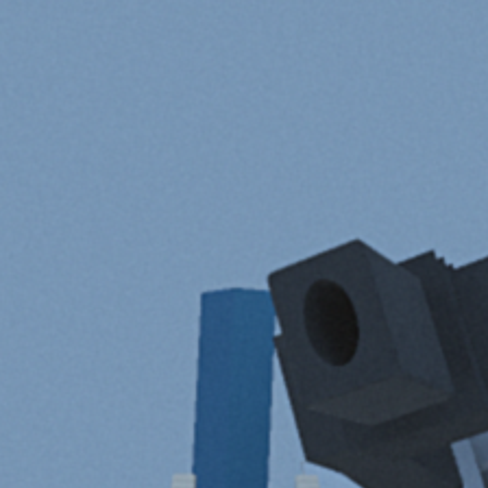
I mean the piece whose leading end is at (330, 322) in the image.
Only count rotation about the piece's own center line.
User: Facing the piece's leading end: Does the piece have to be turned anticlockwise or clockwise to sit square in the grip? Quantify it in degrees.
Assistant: 0°
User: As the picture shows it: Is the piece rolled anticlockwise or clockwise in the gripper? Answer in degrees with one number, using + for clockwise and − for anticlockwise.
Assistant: 0
